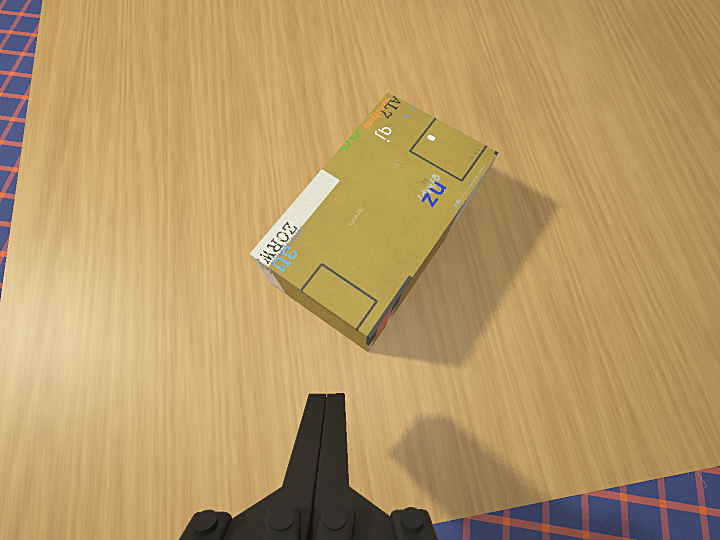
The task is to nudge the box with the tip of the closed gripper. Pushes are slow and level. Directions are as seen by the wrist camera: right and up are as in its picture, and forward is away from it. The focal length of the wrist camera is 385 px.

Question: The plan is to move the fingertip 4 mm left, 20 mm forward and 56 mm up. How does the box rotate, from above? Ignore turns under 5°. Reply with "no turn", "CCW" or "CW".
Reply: CW
